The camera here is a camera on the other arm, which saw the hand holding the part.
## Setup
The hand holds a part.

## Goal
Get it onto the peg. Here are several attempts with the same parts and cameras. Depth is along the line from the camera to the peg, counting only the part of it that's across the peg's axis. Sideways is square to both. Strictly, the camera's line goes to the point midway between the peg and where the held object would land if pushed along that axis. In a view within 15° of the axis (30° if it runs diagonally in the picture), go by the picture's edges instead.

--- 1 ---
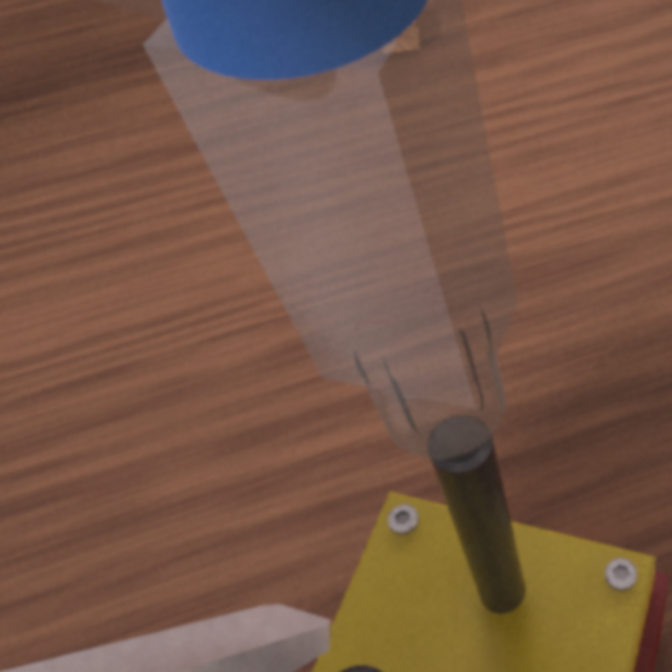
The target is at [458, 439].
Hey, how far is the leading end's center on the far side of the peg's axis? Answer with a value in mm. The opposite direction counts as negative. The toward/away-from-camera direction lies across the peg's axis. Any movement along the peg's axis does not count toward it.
-1.7

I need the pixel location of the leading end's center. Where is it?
[444, 405]

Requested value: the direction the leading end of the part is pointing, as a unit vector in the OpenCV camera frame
[0.08, 0.58, 0.81]

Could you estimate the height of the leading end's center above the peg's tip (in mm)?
11.2 mm

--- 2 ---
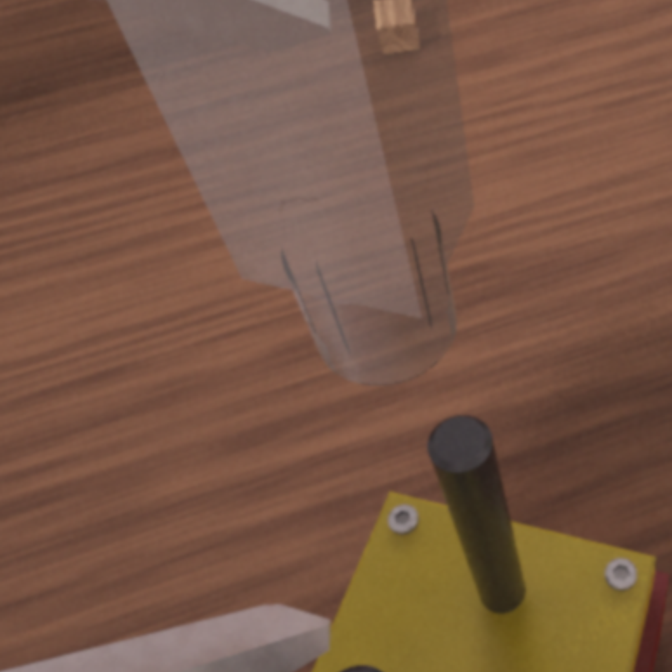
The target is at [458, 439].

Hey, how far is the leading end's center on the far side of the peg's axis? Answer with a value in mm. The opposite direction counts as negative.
-0.5

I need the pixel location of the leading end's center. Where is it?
[387, 328]

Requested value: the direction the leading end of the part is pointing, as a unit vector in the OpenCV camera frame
[0.02, 0.58, 0.82]

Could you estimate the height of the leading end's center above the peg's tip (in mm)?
26.9 mm

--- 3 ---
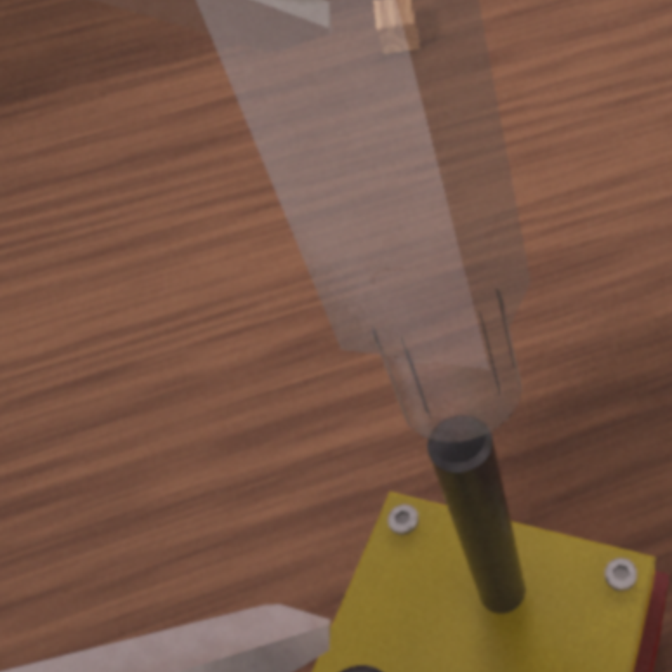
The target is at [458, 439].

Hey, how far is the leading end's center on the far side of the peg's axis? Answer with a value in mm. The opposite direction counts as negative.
-0.6

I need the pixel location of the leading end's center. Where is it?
[462, 396]

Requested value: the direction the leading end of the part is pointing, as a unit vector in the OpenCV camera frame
[0.12, 0.71, 0.70]

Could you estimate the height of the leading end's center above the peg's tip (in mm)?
10.6 mm

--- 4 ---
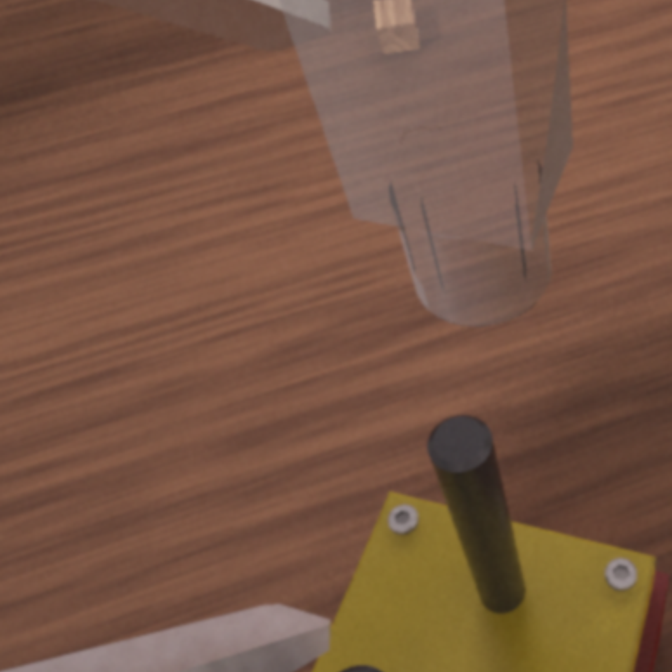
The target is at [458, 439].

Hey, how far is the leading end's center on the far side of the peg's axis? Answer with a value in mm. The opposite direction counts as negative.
2.6

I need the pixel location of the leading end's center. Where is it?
[483, 273]

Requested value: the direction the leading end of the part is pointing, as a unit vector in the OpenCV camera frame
[0.05, 0.58, 0.81]

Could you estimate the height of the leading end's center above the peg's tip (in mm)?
28.1 mm

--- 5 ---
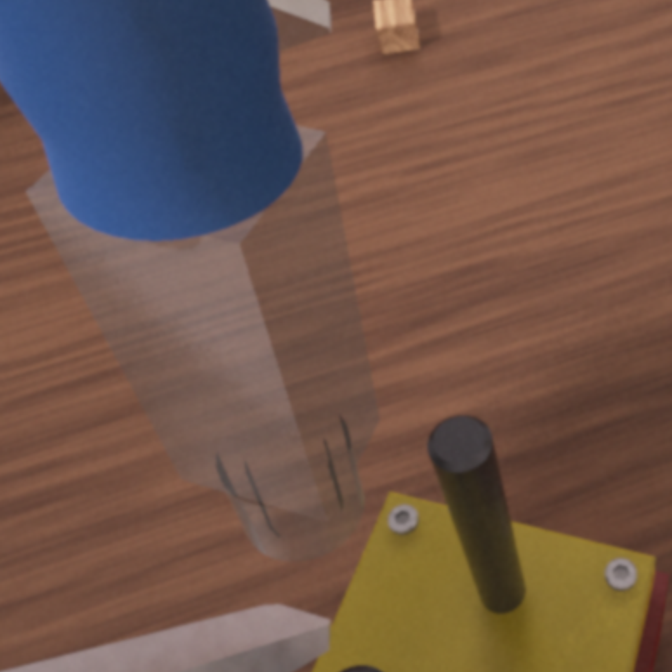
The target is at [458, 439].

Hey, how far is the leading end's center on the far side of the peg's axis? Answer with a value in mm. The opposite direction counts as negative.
-0.1

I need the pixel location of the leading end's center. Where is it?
[304, 508]

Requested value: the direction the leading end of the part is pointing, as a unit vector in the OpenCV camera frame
[-0.05, 0.64, 0.77]

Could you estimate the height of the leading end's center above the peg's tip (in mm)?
1.0 mm

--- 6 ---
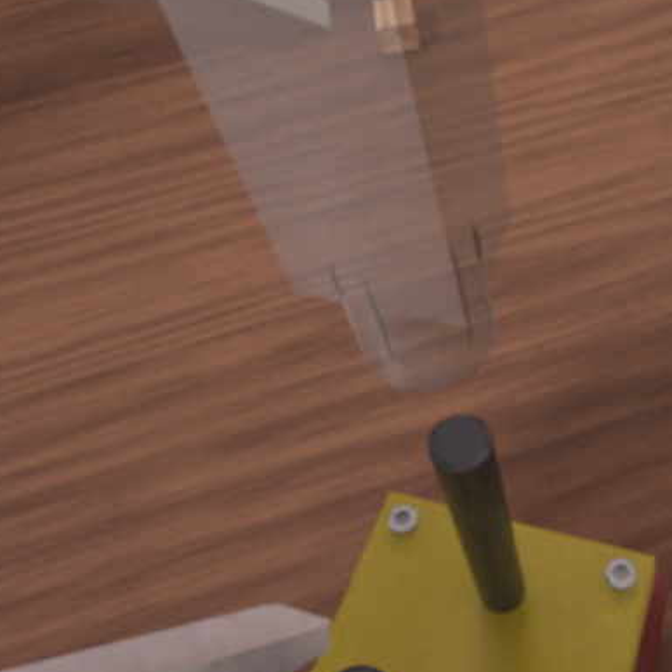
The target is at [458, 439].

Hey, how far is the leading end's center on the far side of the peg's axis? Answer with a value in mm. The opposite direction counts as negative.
0.0

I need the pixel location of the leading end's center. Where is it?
[429, 336]

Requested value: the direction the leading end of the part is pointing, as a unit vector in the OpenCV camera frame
[0.05, 0.58, 0.81]

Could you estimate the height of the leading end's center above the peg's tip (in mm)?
22.8 mm

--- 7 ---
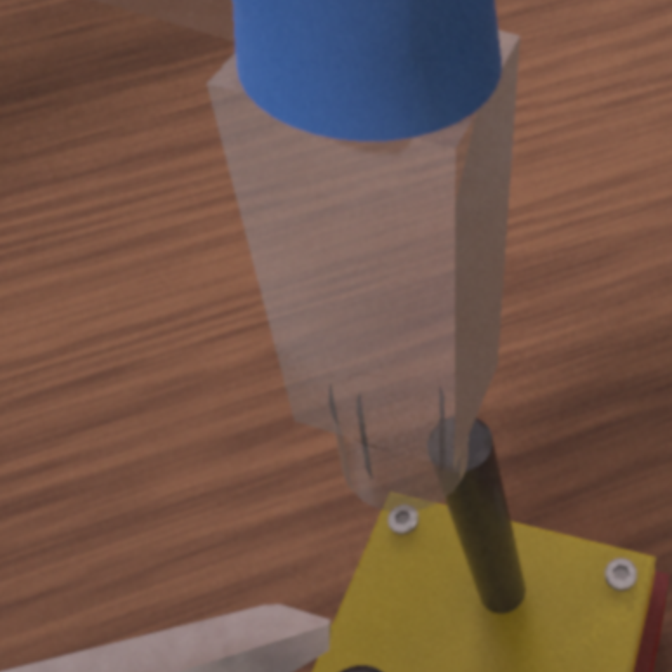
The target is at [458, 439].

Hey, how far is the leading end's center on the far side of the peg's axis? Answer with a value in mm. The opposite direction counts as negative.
-5.2

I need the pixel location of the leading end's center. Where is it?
[405, 457]

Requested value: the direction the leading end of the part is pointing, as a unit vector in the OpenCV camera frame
[-0.09, 0.61, 0.78]

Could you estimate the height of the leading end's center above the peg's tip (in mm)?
9.0 mm

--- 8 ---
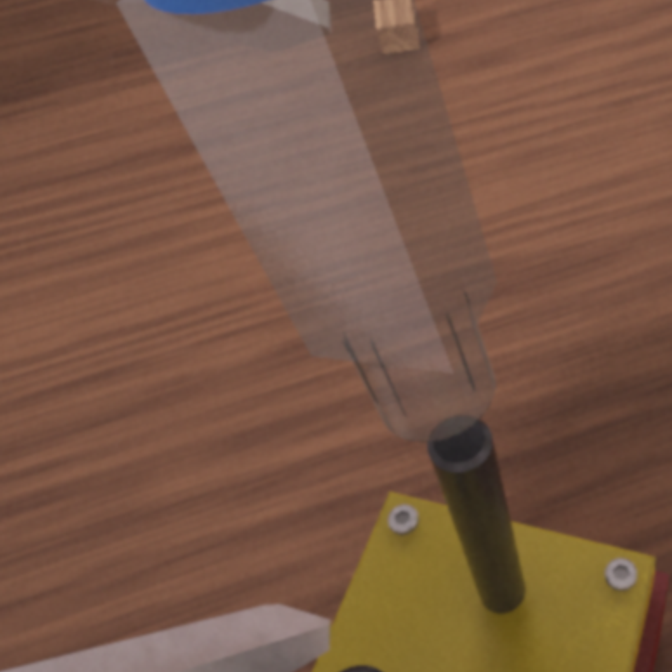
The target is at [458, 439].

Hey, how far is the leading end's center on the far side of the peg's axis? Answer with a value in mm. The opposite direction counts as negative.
1.2

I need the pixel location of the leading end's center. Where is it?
[437, 394]

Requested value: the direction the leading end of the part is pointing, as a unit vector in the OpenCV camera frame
[0.17, 0.67, 0.72]

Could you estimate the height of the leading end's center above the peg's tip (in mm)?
9.7 mm
